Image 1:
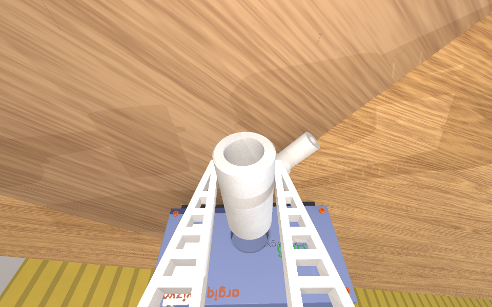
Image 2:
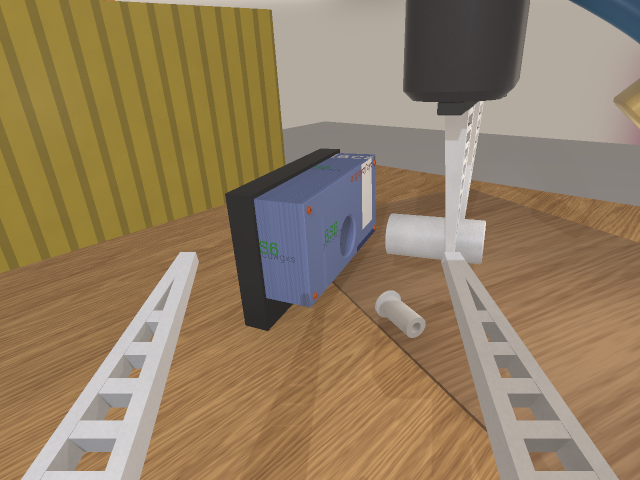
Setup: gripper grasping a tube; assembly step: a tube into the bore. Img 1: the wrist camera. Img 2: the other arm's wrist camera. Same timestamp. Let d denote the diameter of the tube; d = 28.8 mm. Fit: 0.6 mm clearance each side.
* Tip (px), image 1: (249, 218)
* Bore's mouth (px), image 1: (249, 231)
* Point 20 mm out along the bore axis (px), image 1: (249, 218)
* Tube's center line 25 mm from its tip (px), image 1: (247, 196)
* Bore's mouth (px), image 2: (348, 236)
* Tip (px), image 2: (390, 233)
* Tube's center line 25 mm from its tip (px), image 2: (426, 237)
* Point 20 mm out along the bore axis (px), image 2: (373, 239)
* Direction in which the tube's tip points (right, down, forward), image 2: [-0.92, -0.10, 0.37]
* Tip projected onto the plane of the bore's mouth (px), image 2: (348, 228)
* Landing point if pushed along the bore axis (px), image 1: (249, 239)
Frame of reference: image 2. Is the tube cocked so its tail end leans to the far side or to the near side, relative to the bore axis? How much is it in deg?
2° to the far side
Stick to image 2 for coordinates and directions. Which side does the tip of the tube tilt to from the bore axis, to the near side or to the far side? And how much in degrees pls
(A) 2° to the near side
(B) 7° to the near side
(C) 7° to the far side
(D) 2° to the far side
A
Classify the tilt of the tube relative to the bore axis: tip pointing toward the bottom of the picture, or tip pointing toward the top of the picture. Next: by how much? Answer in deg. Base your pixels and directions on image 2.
1° down
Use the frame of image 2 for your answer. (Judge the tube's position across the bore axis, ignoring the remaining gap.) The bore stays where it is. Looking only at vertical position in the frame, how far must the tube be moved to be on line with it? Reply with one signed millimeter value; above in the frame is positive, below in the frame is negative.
-5.6 mm
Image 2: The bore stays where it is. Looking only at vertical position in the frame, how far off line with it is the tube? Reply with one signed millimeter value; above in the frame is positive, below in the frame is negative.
+5.6 mm
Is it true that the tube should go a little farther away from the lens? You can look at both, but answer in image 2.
Yes
